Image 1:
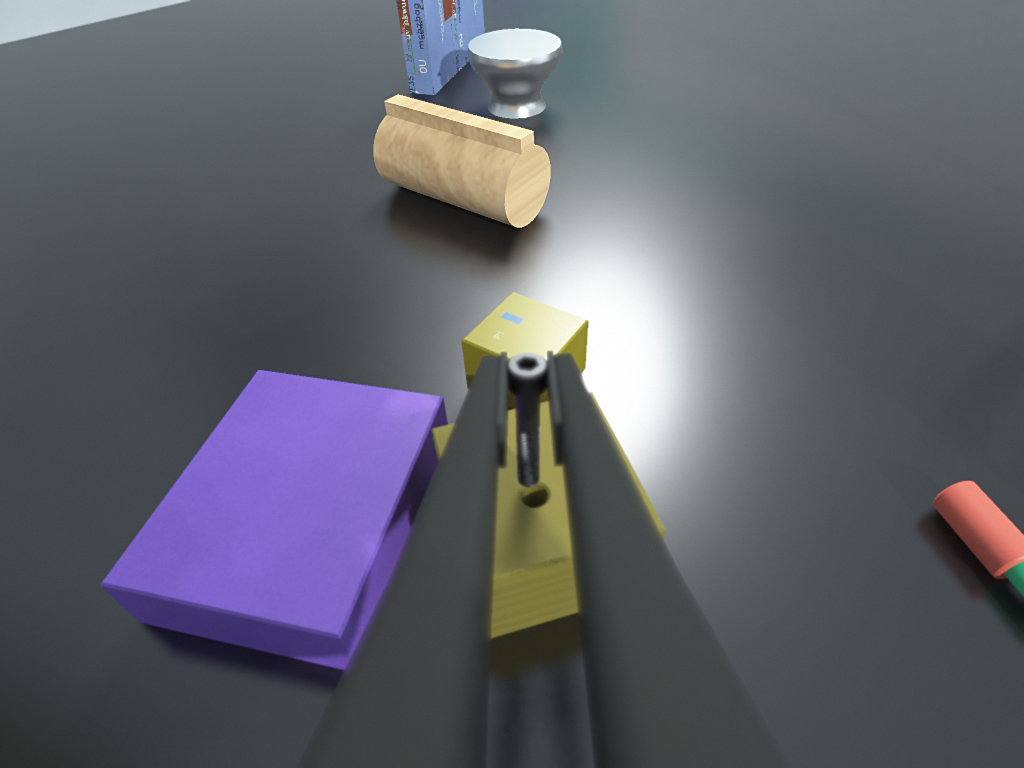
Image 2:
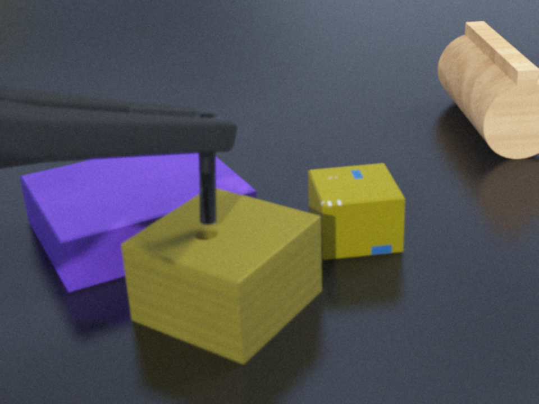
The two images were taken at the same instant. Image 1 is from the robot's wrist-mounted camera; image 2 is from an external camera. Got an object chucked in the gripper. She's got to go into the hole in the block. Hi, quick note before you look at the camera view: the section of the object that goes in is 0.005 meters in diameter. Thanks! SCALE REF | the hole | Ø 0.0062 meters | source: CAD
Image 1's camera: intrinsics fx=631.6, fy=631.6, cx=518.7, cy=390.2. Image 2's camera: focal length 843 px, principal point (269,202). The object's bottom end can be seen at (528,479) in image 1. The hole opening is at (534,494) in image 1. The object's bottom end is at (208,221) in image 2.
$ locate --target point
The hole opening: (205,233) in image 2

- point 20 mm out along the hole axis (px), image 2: (199,171)

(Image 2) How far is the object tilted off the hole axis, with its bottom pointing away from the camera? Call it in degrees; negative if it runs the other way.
-1

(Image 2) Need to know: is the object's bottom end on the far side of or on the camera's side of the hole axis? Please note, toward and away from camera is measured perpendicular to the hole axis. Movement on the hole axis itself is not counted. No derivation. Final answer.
far side

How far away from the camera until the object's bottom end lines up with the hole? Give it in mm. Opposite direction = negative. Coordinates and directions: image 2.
-2
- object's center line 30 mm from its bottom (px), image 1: (527,374)
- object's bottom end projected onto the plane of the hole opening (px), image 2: (208,229)

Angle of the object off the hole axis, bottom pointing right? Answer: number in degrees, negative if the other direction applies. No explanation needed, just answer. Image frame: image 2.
-4
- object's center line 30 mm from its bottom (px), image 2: (206,125)

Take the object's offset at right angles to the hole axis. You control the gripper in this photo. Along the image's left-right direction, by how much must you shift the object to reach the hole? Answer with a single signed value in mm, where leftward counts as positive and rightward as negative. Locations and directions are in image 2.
+1 mm

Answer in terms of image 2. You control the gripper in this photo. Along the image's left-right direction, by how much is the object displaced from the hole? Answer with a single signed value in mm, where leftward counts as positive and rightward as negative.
-1 mm
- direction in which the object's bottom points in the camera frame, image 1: [0.02, 0.74, 0.67]
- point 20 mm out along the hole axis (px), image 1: (532,435)
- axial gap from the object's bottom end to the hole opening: 3 mm
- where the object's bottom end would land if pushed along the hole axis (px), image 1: (528,486)
